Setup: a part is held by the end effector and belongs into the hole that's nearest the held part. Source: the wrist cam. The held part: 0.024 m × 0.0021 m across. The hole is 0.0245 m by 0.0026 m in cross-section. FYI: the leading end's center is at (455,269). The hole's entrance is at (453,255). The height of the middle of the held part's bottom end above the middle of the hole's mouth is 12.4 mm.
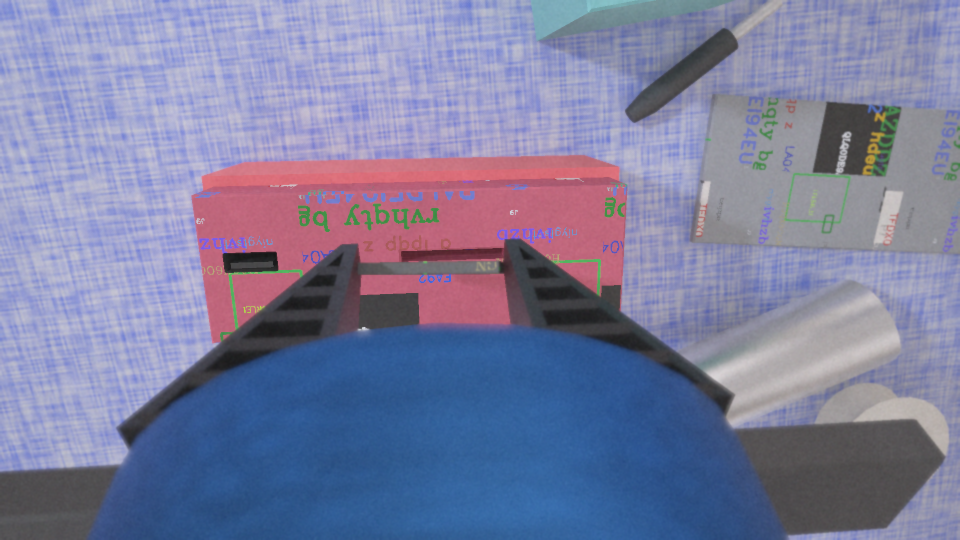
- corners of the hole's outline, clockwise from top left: (400,251), (504,248), (504,258), (401,262)
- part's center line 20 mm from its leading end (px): (439,268)
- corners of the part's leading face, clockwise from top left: (401,265), (510,264), (510,274), (401,275)
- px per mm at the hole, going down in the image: 4.1
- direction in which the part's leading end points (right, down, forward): [0.11, 0.01, 0.99]
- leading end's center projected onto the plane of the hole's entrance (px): (452,255)
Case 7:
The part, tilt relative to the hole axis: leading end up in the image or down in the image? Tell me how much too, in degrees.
16° down
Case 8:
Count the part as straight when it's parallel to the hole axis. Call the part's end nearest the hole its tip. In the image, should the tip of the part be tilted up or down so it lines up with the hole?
up
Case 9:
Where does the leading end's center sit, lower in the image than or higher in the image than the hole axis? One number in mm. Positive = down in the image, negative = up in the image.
0
